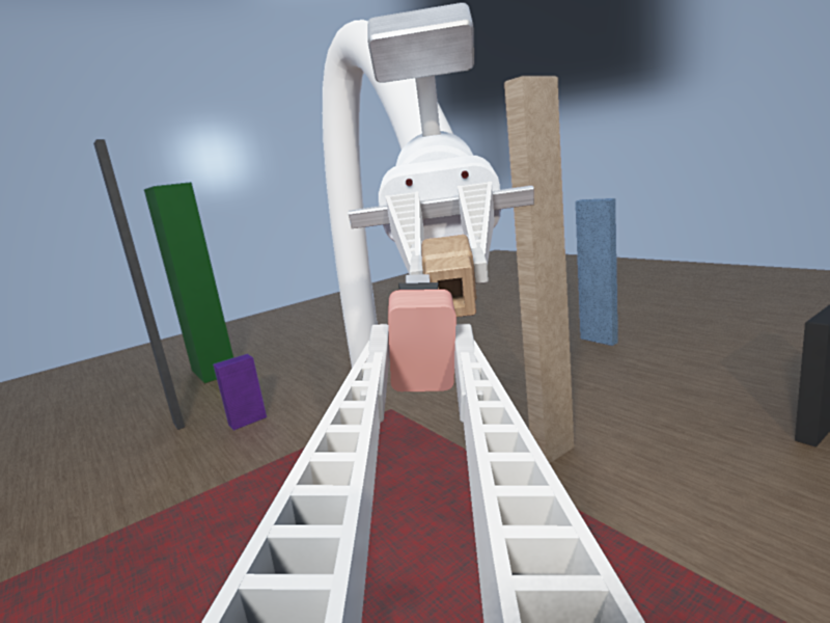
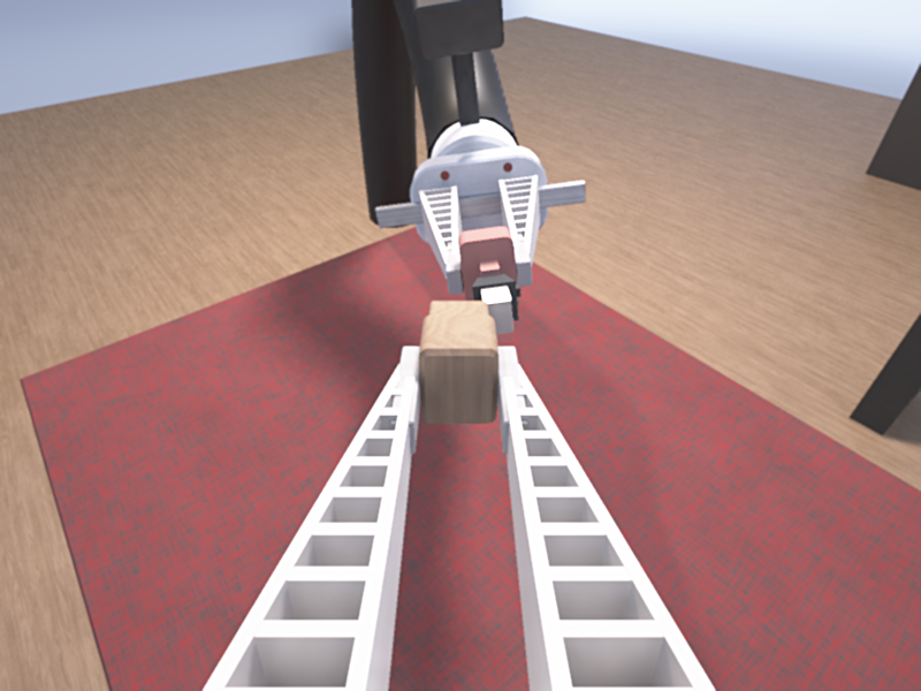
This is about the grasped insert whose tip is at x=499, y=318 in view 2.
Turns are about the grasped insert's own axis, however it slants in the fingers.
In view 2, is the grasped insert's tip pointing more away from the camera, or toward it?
Toward
